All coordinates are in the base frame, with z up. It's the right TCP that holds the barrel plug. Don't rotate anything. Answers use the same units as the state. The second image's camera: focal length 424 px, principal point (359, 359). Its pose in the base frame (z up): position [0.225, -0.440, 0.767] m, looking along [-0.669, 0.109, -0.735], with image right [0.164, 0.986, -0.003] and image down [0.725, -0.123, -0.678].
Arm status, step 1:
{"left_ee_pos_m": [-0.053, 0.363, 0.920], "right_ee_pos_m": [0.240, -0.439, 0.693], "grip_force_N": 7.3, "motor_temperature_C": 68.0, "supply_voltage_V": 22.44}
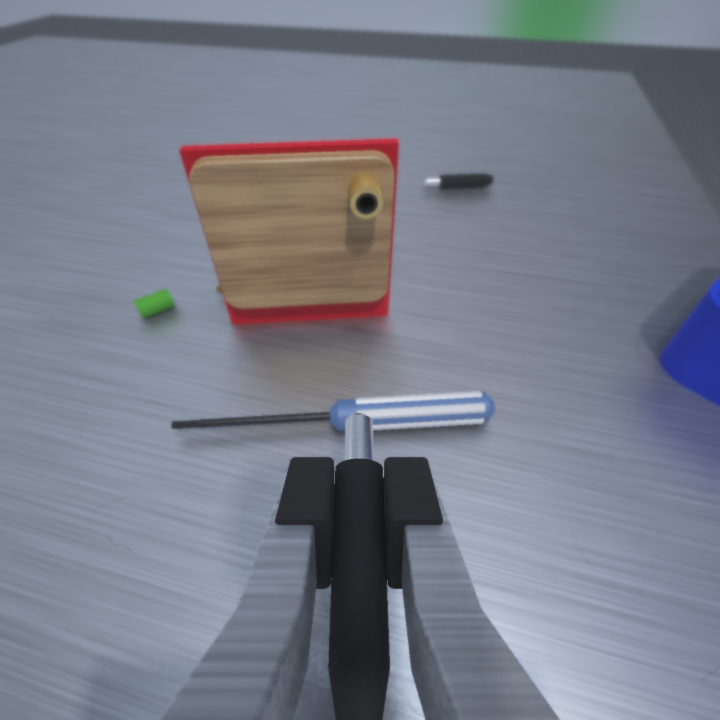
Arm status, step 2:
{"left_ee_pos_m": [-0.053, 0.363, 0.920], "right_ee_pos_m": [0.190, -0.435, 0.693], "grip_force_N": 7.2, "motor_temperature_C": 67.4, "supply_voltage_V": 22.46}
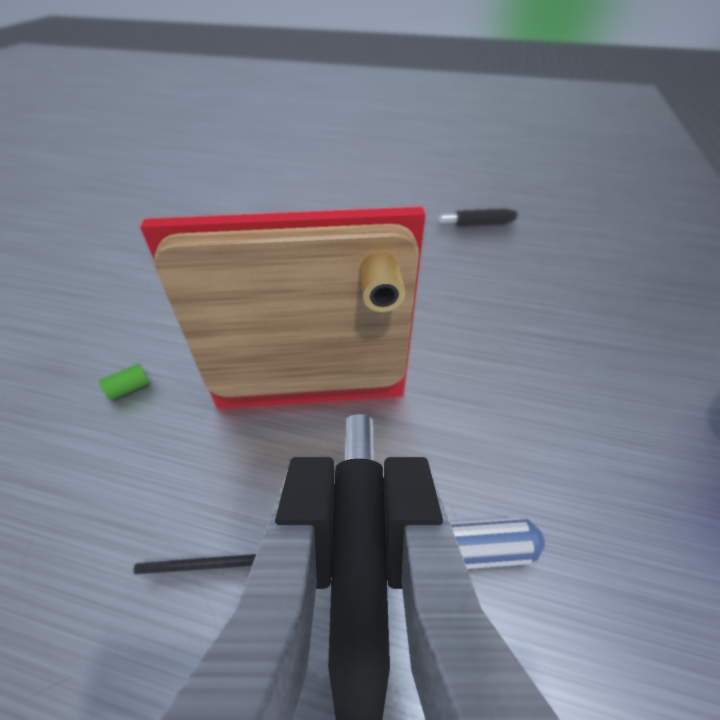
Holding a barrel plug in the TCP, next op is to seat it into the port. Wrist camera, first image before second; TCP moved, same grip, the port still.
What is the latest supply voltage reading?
22.46 V
